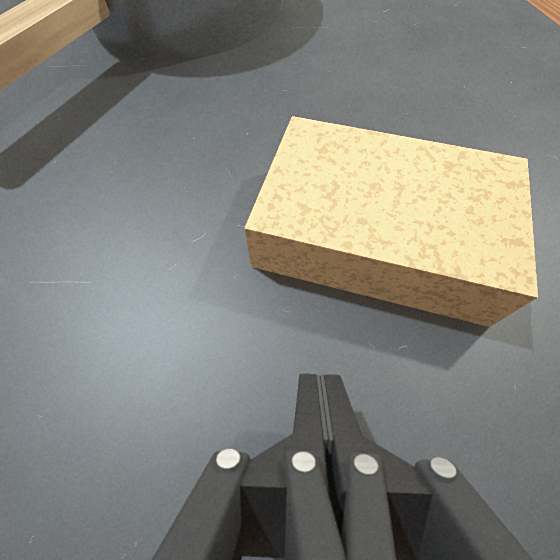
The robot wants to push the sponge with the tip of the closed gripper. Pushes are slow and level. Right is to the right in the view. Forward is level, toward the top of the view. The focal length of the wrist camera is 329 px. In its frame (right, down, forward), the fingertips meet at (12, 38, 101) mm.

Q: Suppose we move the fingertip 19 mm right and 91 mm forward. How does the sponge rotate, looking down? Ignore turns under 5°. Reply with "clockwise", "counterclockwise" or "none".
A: clockwise
